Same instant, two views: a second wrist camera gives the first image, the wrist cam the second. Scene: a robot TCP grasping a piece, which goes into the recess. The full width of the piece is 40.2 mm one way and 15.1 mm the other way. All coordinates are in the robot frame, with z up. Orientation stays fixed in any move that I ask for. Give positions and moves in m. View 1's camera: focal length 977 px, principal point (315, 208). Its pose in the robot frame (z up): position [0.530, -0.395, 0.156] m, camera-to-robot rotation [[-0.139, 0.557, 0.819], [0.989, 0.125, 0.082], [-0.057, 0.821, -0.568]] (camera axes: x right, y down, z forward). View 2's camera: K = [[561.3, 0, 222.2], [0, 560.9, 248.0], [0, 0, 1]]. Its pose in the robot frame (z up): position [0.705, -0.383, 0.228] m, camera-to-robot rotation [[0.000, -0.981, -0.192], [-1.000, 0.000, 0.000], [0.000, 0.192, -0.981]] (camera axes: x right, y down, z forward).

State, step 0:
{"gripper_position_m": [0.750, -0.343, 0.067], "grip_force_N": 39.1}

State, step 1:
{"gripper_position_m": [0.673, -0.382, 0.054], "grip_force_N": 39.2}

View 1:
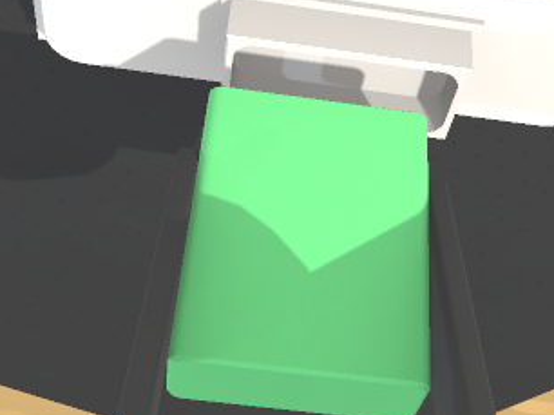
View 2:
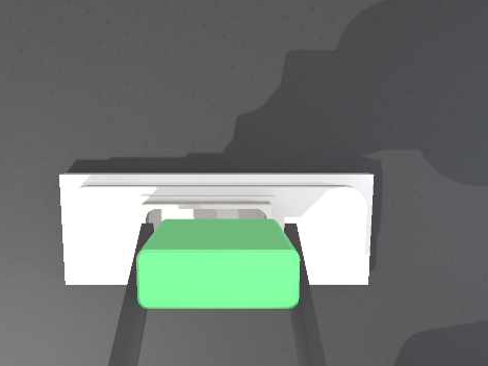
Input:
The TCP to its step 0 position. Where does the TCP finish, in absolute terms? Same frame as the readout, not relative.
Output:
[0.750, -0.343, 0.067]
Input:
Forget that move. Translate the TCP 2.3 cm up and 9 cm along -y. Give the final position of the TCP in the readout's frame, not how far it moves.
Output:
[0.673, -0.472, 0.077]
